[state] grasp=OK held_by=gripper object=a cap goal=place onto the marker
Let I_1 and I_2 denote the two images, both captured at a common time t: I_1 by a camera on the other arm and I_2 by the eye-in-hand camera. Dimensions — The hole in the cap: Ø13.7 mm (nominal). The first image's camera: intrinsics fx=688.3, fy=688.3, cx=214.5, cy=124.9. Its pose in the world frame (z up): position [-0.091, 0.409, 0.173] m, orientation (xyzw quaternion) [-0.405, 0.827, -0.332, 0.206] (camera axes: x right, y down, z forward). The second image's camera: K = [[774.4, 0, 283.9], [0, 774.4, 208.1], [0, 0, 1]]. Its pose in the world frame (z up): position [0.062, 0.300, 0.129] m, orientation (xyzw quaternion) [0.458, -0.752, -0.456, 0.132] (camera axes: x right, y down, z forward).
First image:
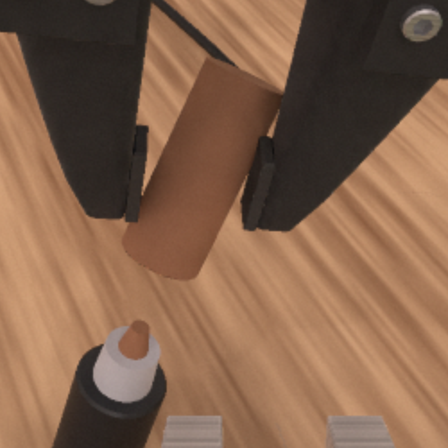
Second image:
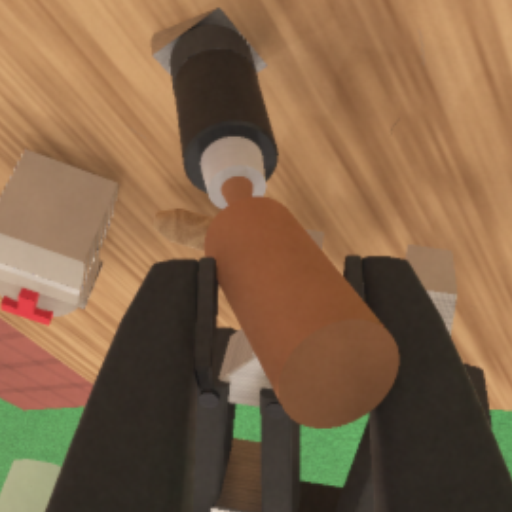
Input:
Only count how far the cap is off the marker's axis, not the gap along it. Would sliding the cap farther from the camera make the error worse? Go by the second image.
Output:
No
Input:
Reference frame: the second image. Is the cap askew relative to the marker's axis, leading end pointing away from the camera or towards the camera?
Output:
away
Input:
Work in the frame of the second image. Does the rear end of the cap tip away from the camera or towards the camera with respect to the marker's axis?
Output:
towards
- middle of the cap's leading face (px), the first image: [159, 257]
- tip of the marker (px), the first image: [140, 327]
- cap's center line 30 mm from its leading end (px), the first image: [226, 117]
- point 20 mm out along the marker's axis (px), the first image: [168, 248]
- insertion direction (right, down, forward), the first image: [-0.30, 0.84, 0.44]
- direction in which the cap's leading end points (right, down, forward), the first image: [-0.42, 0.89, 0.17]
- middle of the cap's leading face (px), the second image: [251, 240]
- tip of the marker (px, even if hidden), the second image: [241, 207]
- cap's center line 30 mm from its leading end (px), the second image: [315, 338]
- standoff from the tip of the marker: 13.9 mm
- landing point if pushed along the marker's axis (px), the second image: [240, 188]
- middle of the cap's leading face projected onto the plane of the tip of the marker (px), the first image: [141, 309]
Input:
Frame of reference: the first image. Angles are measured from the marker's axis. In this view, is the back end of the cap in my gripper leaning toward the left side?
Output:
No
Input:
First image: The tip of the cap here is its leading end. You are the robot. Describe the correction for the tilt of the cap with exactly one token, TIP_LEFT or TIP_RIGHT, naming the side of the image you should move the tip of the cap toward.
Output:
TIP_RIGHT
